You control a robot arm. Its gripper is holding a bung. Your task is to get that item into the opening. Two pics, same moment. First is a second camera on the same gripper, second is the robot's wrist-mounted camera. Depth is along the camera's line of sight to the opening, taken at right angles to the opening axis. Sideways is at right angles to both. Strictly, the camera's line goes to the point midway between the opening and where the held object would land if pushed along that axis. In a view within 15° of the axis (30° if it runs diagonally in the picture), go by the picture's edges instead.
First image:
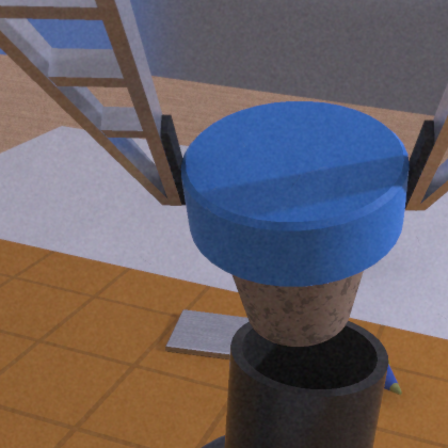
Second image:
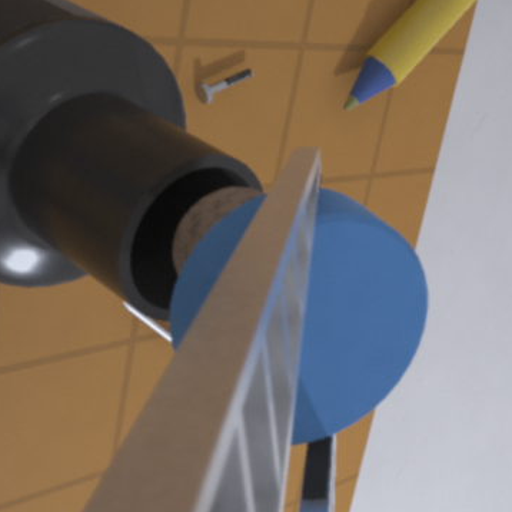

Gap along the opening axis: 10 mm
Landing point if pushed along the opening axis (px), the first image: (294, 346)

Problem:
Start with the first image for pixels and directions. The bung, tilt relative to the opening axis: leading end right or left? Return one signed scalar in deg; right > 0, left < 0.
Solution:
5
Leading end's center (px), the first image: (298, 308)
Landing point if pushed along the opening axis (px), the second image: (198, 223)
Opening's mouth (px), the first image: (309, 349)

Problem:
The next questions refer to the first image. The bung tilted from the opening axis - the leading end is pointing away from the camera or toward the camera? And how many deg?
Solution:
Away, 16°

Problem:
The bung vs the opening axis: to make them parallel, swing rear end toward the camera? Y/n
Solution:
No
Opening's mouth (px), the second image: (196, 239)
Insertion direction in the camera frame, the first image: [-0.08, 0.88, 0.47]
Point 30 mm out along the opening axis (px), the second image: (298, 304)
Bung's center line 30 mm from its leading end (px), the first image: (295, 195)
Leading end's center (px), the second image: (230, 243)
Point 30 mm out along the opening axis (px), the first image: (324, 225)
